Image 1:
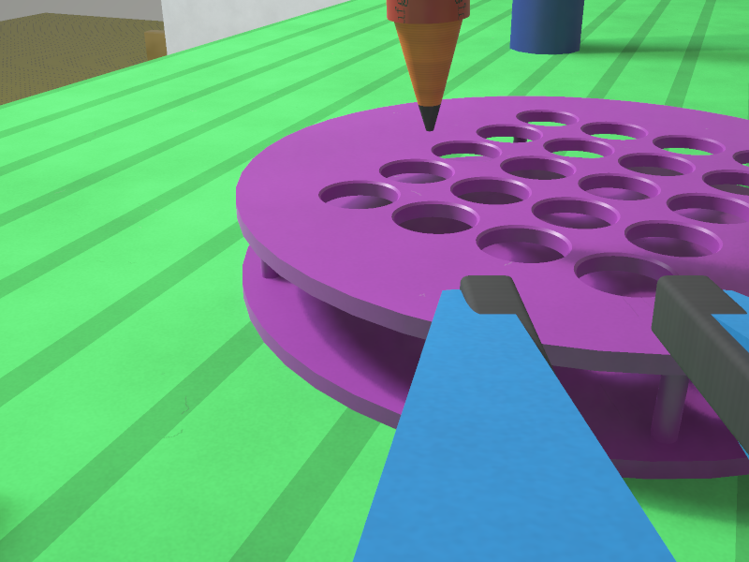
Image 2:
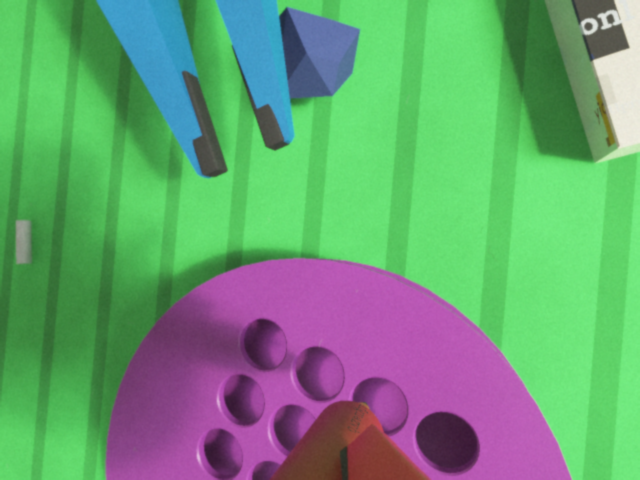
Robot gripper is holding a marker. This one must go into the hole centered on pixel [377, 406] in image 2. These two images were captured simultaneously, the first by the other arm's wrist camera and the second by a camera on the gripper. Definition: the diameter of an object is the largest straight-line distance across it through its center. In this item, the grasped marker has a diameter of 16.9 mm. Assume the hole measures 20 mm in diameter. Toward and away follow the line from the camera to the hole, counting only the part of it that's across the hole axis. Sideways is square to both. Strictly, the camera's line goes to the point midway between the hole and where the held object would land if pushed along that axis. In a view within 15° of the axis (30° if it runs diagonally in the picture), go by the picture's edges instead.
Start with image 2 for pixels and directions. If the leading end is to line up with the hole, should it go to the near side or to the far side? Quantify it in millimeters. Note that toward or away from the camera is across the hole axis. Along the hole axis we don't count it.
7.8 mm to the far side
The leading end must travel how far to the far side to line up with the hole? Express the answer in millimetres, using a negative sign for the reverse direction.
7.8
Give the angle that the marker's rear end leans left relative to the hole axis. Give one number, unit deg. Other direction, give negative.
-1
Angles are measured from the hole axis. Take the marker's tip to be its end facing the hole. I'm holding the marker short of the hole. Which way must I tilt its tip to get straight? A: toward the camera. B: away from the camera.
A
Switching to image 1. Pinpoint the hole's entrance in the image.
(435, 216)
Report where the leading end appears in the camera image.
(429, 130)
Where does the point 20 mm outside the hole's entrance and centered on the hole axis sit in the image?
(438, 135)
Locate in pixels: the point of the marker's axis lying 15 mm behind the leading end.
(428, 60)
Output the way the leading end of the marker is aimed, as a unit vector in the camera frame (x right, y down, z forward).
[0.05, 0.88, 0.46]
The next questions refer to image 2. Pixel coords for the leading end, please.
(364, 404)
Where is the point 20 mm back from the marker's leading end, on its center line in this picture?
(351, 430)
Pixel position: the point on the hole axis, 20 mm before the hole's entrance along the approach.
(367, 429)
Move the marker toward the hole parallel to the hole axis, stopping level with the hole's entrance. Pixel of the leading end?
(377, 381)
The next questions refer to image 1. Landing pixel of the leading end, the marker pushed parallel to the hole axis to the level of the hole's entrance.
(426, 230)
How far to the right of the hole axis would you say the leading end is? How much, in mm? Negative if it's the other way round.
-1.9
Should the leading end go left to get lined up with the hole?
No
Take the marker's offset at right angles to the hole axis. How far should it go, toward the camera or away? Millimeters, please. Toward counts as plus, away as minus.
-8.5 mm
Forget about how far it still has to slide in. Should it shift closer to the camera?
No
